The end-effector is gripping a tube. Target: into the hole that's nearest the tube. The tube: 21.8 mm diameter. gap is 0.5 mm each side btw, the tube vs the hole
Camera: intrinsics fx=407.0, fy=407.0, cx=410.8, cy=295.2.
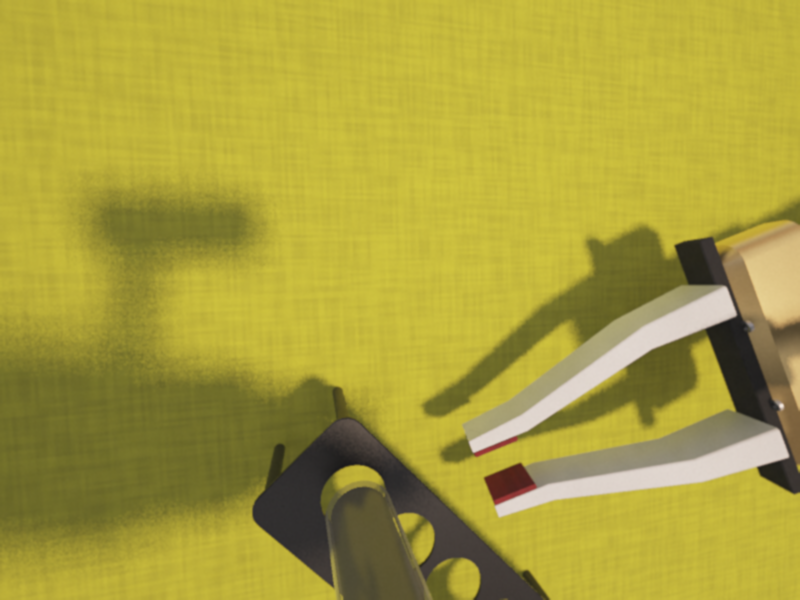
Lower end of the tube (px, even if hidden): (358, 510)
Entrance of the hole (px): (353, 497)
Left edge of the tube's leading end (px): (329, 520)
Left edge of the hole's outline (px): (321, 506)
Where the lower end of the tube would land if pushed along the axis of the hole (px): (356, 496)
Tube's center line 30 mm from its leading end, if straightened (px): (371, 575)

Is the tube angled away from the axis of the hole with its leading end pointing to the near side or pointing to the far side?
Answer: Near side

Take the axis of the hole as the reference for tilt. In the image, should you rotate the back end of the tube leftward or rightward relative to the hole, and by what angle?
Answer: Leftward, 3°
